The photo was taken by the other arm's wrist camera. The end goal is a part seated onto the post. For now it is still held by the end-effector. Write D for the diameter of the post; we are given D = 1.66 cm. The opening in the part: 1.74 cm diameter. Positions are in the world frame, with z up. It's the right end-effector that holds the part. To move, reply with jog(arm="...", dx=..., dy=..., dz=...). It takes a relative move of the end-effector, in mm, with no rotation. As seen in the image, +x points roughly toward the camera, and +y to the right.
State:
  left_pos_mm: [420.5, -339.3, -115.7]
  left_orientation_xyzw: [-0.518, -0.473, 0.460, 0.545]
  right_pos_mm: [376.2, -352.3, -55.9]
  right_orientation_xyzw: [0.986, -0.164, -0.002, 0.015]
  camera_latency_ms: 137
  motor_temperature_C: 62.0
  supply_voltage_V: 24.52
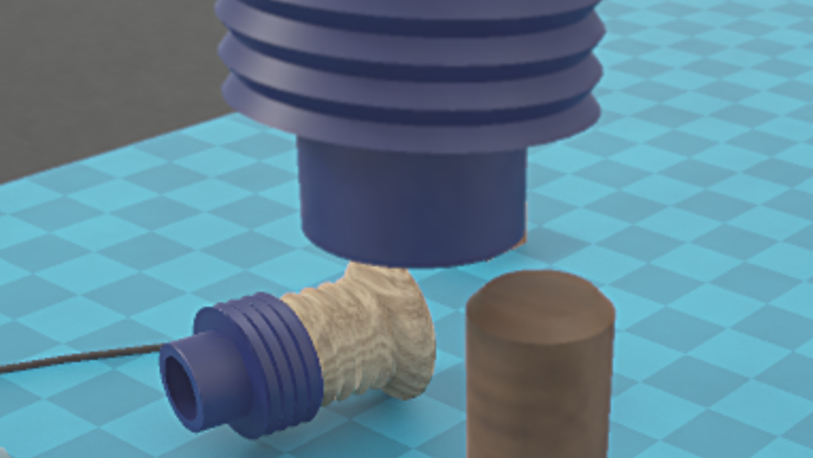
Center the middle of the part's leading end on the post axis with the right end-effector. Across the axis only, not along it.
jog(arm="right", dx=5.8, dy=13.4, dz=0.0)

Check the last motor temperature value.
62.0 C

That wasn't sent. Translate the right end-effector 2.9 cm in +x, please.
jog(arm="right", dx=29.0, dy=0.0, dz=0.0)
